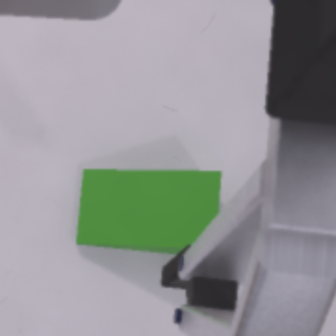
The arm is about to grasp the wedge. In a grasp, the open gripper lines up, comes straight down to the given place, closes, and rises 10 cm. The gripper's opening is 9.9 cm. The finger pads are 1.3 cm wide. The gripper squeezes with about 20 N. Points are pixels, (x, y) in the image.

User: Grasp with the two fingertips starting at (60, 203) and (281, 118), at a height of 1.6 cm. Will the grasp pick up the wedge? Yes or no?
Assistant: No
